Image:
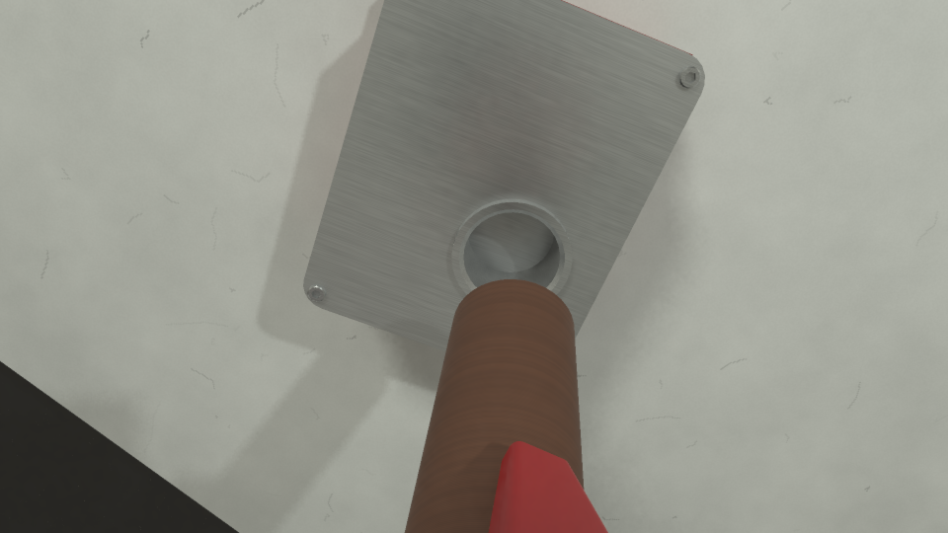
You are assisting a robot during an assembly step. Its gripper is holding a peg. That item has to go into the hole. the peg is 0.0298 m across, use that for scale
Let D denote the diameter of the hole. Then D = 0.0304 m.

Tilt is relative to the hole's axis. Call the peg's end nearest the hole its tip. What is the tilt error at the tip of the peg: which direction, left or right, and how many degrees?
Right, 4°
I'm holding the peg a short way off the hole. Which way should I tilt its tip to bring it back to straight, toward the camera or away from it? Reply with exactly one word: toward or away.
away
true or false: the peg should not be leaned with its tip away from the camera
false
